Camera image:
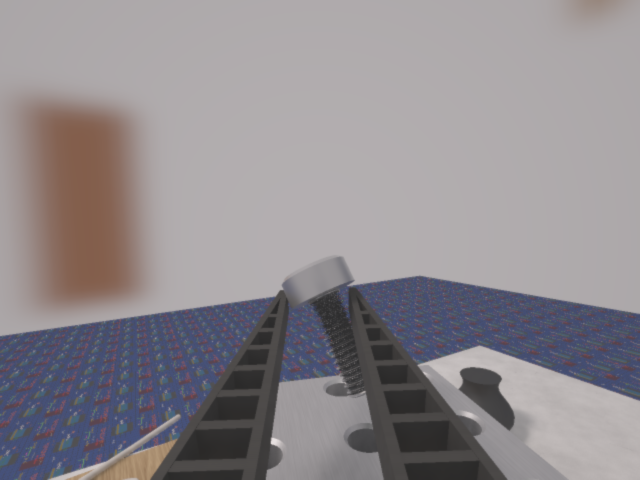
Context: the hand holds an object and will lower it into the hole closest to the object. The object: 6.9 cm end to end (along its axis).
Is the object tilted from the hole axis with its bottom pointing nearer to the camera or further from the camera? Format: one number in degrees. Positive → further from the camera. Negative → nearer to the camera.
-14
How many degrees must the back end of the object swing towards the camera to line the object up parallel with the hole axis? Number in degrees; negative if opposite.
14
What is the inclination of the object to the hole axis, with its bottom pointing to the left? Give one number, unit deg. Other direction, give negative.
-24
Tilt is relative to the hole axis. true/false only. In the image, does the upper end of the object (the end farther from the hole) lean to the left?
true
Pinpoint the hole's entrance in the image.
(367, 436)
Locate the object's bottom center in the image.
(366, 389)
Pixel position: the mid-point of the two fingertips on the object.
(318, 299)
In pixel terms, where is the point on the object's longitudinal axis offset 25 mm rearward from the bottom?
(345, 343)
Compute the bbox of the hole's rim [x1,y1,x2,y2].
[347, 425, 387, 450]
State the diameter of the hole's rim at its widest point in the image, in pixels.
40
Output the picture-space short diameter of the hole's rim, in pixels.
25
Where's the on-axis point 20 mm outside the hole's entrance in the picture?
(366, 399)
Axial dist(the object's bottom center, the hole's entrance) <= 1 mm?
no
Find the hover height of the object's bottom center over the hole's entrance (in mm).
26
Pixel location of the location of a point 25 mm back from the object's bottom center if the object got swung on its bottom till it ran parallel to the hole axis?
(365, 342)
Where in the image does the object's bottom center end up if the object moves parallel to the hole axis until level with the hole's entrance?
(367, 438)
